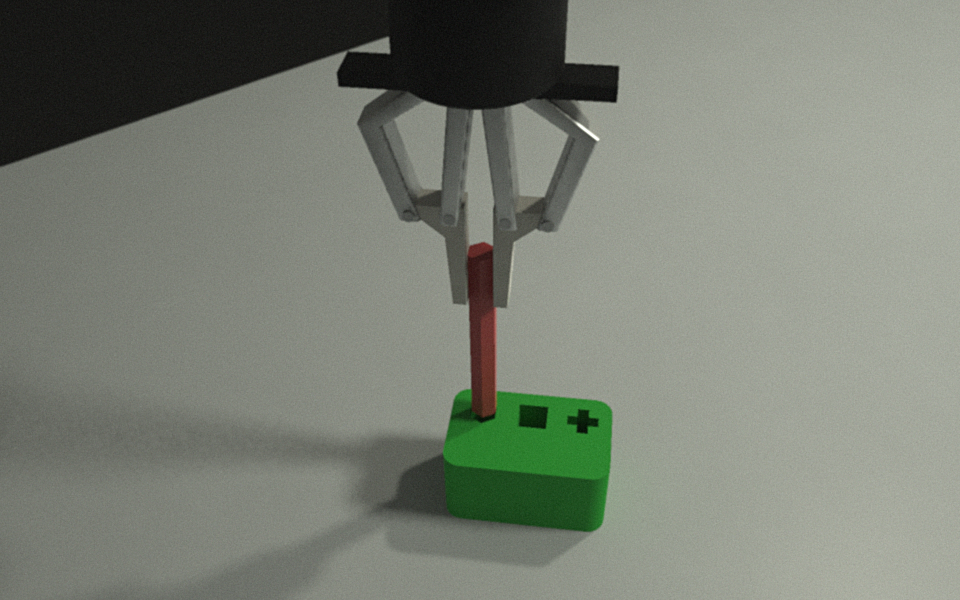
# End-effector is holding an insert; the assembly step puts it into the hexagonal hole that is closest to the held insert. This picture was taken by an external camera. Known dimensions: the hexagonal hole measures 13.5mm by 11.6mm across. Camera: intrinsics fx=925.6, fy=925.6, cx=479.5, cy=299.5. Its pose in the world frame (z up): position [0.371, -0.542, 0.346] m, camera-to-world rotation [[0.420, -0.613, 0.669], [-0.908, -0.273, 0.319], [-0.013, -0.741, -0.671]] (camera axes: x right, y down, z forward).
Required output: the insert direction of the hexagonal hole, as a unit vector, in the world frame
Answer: [0.00, 0.00, -1.00]
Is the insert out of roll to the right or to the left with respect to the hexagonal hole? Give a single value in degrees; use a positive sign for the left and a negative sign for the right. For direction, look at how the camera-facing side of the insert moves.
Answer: 0
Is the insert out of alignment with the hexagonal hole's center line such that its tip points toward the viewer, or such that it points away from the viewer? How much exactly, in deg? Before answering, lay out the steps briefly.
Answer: If it were straight, the insert would be seen about 41° from end-on
It's seen about 41° from end-on
Its back end leans 41 - 41 = 0°
Final answer: 0°
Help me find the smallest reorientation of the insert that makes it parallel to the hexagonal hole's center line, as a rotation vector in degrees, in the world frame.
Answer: [0, 0, 0]
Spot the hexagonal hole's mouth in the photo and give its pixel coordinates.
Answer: [483, 411]
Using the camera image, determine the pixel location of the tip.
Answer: [484, 407]
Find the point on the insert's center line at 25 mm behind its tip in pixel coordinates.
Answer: [483, 368]
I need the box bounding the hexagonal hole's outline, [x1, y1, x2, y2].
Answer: [469, 401, 496, 422]
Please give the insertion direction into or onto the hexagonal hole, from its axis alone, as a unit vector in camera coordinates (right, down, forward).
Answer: [0.01, 0.74, 0.67]
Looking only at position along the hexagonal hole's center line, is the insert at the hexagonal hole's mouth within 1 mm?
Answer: no
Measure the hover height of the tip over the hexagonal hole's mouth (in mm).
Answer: 3.4 mm
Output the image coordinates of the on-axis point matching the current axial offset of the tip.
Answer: [482, 406]
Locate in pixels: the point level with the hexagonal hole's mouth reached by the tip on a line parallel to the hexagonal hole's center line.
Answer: [484, 412]
